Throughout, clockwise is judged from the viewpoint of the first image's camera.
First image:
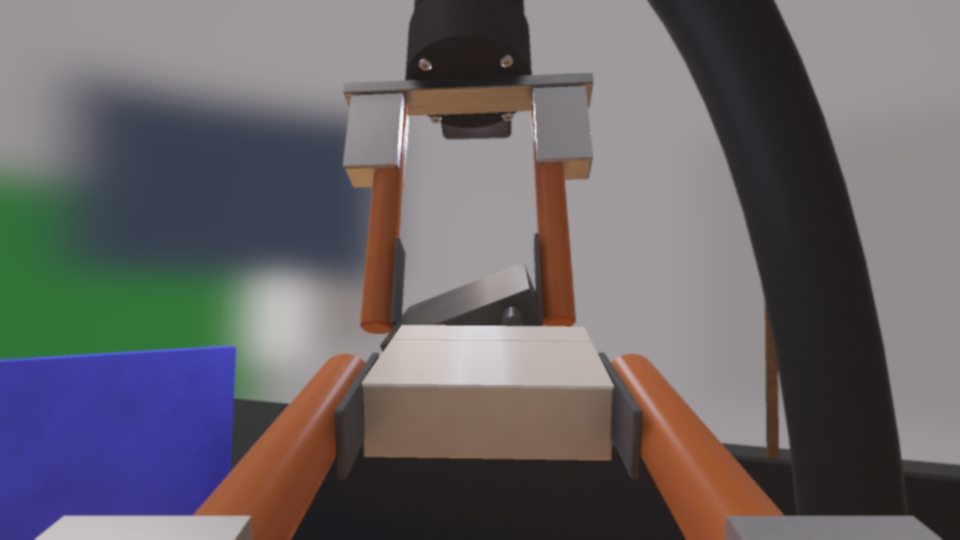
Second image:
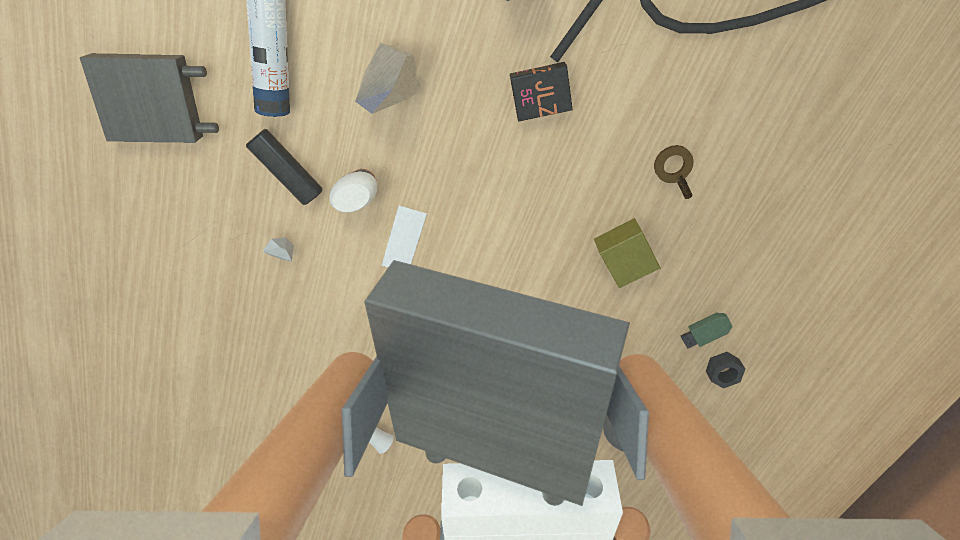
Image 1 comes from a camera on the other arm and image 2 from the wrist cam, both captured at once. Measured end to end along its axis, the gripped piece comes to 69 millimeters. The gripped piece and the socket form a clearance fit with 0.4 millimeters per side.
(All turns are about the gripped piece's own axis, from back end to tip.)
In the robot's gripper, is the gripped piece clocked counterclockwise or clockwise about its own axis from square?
Counterclockwise
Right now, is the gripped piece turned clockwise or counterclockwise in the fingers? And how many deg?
Counterclockwise, 19.7°
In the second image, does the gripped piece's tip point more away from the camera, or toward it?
Away
